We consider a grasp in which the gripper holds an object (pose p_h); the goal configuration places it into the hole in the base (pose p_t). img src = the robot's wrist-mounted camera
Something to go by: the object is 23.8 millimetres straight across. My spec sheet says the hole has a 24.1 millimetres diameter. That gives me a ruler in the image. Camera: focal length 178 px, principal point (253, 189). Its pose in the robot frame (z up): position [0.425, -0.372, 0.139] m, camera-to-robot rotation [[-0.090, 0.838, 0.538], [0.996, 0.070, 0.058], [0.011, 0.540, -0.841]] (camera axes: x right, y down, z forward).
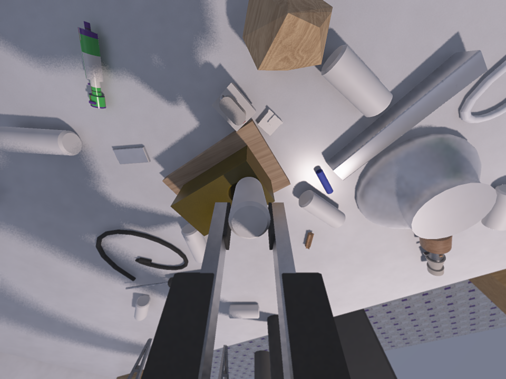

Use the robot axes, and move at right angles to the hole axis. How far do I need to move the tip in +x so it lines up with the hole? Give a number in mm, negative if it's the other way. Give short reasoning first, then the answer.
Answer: Move right ≈ -6.7 mm, along [-0.02, 1.00, 0.00]
Move away from the camera ≈ 7.8 mm, along [1.00, 0.02, 0.00]
x: -6.7 × -0.02 + 7.8 × 1.0 = 7.9 mm
So: 7.9
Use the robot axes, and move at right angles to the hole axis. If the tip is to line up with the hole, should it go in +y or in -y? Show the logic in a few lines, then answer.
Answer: Move right ≈ -6.7 mm, along [-0.02, 1.00, 0.00]
Move away from the camera ≈ 7.8 mm, along [1.00, 0.02, 0.00]
y: -6.7 × 1.0 + 7.8 × 0.02 = -6.5 mm
So: -y
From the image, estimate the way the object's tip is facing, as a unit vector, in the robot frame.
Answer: [0.27, 0.01, -0.96]
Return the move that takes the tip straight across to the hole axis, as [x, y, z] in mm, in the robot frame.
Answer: [8.0, -6.5, 0.0]
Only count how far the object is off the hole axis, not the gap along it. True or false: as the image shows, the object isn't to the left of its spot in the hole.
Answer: True
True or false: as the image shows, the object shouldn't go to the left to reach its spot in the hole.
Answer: False
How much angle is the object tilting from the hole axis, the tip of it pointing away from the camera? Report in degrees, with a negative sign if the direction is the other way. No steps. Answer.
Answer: 16
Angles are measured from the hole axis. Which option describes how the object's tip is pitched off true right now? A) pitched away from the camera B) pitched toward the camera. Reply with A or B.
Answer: A
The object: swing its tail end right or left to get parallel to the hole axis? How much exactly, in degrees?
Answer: 0°
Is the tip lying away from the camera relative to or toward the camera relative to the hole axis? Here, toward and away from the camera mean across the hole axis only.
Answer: Toward
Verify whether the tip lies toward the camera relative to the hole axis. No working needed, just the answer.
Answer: Yes
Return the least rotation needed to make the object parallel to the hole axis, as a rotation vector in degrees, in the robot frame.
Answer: [0, 16, 0]
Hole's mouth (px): (241, 194)
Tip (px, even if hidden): (249, 189)
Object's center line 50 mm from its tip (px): (249, 213)
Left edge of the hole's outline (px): (228, 193)
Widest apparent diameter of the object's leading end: 22 px
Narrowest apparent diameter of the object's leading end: 21 px
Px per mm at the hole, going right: 1.1
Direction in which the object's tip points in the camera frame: [-0.03, -0.30, 0.96]
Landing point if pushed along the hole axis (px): (249, 187)
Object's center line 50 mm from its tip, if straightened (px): (248, 231)
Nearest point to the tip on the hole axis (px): (241, 196)
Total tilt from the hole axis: 16°
